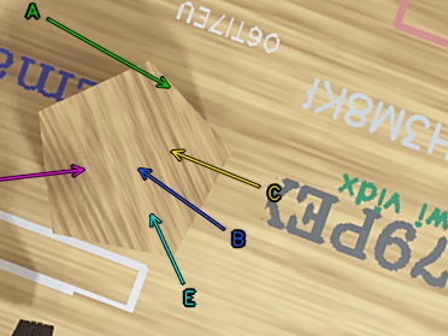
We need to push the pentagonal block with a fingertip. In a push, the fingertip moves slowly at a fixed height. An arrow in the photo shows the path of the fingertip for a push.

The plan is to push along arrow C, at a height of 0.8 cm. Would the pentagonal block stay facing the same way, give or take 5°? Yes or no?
No
